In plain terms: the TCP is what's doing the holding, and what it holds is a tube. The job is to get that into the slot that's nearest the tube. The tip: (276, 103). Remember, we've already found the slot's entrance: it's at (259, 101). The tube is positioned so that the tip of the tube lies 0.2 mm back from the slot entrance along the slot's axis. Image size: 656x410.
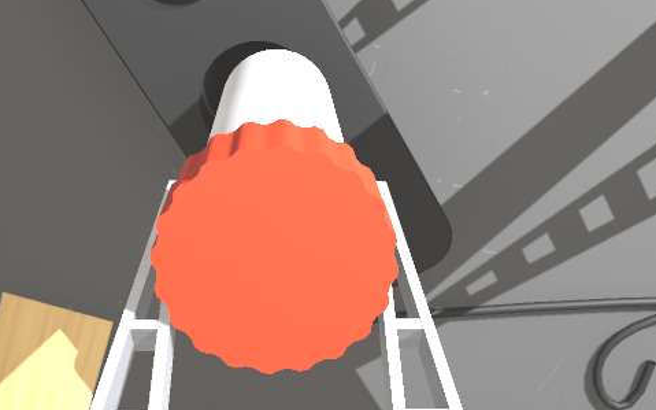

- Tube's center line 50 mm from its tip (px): (276, 157)

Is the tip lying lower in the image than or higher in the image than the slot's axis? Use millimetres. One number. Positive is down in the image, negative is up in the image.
+0.5
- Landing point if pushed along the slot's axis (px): (276, 103)

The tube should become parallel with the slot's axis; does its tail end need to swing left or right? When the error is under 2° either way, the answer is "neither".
neither

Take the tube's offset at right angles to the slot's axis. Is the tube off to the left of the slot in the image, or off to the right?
It's off to the right.

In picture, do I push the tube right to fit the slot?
No

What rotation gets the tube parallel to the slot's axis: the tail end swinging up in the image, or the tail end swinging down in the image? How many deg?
0°
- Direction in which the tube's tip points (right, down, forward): [-0.05, -0.35, 0.93]
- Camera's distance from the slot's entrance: 21.8 cm
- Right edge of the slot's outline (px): (318, 100)
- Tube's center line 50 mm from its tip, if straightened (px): (276, 157)
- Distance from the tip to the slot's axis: 4.4 mm
